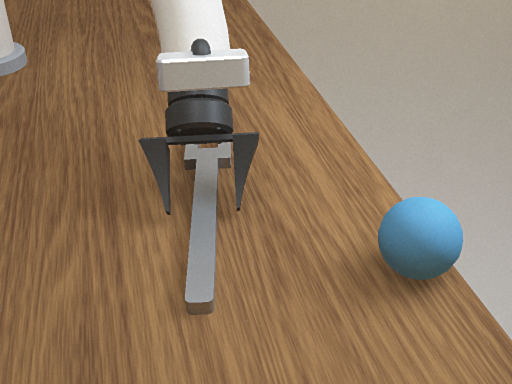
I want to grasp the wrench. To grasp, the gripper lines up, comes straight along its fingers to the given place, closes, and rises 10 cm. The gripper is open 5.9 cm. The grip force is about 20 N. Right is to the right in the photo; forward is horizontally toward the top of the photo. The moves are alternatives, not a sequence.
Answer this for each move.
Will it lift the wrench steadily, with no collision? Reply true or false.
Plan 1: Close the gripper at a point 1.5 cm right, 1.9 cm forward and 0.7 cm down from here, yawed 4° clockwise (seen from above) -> false
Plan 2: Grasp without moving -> true
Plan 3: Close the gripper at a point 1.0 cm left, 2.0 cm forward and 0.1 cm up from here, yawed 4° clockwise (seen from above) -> true
